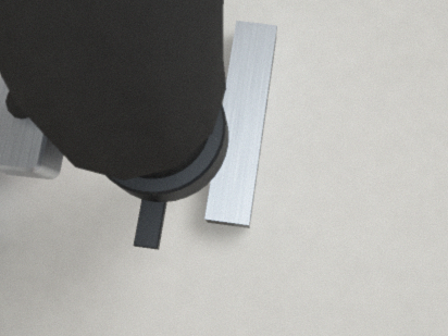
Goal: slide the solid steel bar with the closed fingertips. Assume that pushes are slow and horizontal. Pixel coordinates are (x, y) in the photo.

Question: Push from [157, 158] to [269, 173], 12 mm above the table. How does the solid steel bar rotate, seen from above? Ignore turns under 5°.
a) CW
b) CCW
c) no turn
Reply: b
